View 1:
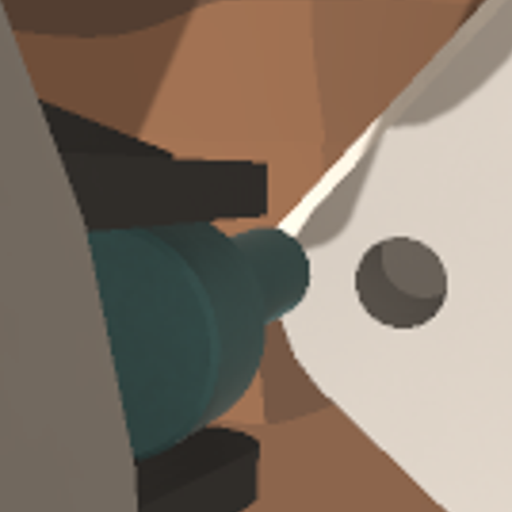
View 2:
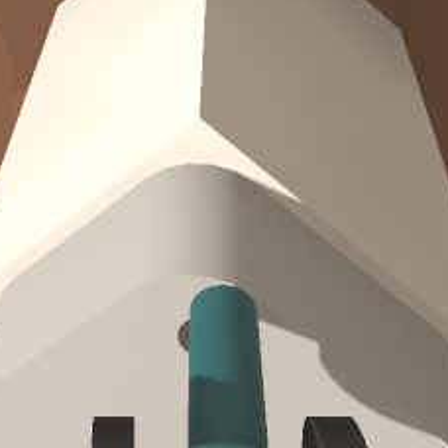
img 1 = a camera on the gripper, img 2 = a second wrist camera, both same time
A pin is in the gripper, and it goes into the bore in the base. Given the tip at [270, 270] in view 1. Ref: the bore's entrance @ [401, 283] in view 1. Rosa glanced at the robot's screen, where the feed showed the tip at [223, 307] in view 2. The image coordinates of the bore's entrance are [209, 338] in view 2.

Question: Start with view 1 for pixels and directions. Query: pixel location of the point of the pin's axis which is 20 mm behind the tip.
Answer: [181, 309]
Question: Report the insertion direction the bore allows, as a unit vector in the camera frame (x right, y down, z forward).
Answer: [0.24, -0.13, 0.96]
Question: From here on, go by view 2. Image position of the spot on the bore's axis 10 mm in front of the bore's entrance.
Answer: [207, 414]
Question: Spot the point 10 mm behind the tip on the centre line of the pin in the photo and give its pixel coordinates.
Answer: [225, 379]
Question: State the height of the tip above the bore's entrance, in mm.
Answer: 4.0
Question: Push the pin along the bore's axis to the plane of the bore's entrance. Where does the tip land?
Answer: [223, 279]
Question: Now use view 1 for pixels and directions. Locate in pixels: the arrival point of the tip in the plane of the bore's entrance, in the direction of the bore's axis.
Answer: [280, 262]
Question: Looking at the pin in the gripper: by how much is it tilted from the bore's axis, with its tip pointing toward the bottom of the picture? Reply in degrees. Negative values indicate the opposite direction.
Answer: 1.7
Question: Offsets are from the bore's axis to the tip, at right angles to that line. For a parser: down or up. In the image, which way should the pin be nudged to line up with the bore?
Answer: down
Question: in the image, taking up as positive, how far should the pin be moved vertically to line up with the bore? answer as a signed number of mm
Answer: -1.4 mm
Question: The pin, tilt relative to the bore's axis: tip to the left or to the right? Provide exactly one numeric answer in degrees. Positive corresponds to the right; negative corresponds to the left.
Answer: 6.7
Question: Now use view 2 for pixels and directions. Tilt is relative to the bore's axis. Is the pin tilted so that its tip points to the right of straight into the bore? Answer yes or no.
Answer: no
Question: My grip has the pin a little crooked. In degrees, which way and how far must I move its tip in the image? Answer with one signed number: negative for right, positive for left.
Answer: -1.9°
